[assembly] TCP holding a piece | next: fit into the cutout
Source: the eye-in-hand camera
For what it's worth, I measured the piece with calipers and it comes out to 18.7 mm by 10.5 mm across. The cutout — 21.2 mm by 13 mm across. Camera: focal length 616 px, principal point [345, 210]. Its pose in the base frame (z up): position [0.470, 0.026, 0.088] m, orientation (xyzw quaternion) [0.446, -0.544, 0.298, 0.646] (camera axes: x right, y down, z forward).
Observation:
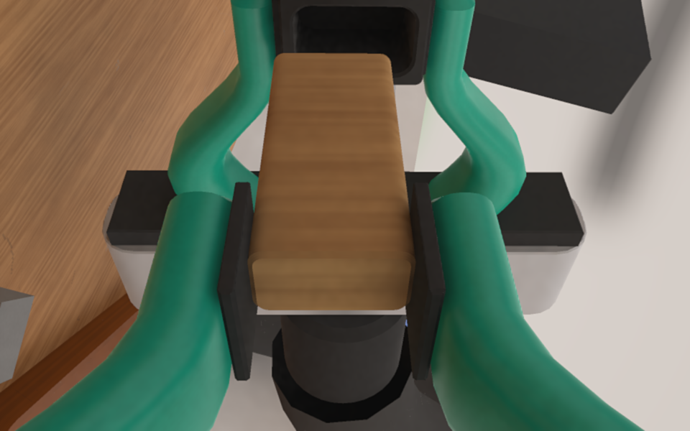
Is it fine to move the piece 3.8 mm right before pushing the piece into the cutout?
Yes. It's already straight, so go ahead.
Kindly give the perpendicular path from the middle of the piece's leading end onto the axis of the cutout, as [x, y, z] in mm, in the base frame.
[1.7, -0.1, 3.5]
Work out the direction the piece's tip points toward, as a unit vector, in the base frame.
[0.29, -0.94, -0.18]
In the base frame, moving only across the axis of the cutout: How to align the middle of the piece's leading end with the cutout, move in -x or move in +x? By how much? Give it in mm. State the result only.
+x, 1.7 mm
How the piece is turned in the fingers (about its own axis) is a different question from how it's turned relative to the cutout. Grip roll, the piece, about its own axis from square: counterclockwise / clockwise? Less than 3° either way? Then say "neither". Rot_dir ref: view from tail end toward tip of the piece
neither
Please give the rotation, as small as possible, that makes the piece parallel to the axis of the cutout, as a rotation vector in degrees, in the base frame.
[0, 0, 0]
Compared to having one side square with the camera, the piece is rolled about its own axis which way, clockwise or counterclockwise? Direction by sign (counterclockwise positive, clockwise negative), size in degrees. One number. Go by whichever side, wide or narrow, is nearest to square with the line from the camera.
0
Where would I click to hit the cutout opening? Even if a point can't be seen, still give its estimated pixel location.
[354, 42]
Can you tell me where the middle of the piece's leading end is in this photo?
[332, 80]
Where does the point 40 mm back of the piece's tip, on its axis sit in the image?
[331, 265]
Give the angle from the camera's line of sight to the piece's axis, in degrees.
32°
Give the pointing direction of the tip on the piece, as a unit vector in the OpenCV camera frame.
[-0.01, -0.70, 0.72]
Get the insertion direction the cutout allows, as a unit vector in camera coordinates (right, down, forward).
[-0.01, -0.70, 0.72]
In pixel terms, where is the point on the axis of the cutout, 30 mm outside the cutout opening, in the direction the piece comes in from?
[359, 149]
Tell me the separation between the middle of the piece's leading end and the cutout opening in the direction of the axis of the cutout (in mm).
10.5 mm
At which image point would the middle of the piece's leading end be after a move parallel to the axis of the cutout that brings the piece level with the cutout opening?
[332, 47]
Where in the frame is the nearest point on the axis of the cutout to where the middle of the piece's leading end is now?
[355, 75]
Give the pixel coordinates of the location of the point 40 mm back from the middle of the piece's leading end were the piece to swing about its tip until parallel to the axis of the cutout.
[331, 265]
